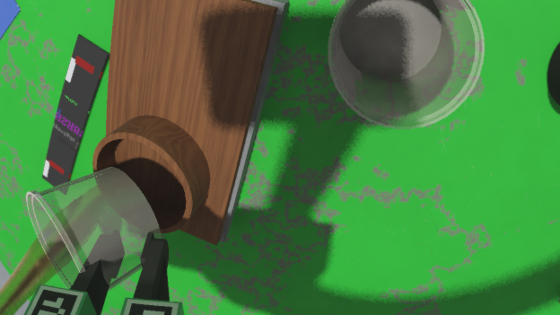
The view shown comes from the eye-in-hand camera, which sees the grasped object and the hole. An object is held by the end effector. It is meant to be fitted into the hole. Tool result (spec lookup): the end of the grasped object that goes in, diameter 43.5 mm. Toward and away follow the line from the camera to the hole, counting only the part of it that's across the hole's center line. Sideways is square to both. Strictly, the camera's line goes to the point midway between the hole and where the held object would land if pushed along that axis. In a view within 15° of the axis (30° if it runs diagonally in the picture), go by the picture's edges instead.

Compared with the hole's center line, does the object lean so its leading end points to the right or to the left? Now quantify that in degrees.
right, 16 degrees

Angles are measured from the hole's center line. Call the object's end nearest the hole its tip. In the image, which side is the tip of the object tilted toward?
Right

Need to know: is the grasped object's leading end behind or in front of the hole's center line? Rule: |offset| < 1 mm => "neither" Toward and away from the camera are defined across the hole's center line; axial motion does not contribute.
behind

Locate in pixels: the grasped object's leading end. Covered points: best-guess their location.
(129, 214)

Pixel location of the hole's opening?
(138, 186)

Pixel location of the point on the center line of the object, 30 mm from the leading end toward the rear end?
(69, 244)

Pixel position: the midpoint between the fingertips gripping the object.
(136, 242)

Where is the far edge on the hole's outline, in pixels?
(117, 209)

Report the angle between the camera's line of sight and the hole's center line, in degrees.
49 degrees

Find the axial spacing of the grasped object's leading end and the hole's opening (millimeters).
9.2 mm

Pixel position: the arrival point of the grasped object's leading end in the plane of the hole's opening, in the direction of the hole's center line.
(140, 202)
